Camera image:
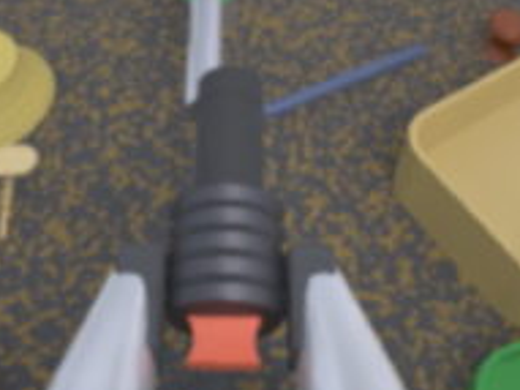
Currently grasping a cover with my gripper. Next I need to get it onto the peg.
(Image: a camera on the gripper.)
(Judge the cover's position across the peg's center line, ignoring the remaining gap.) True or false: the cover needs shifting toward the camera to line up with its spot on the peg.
False
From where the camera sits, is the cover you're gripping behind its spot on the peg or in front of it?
In front
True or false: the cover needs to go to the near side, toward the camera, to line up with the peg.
False
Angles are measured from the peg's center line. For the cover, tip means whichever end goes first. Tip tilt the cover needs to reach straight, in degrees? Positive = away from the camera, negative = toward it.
+3°
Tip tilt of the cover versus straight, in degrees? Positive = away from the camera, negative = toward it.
-3°
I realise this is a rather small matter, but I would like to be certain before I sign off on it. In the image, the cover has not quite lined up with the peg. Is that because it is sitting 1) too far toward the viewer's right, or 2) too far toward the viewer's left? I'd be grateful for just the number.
1
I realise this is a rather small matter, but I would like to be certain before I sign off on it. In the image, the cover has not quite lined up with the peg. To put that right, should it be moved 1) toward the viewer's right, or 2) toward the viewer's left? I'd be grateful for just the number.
2
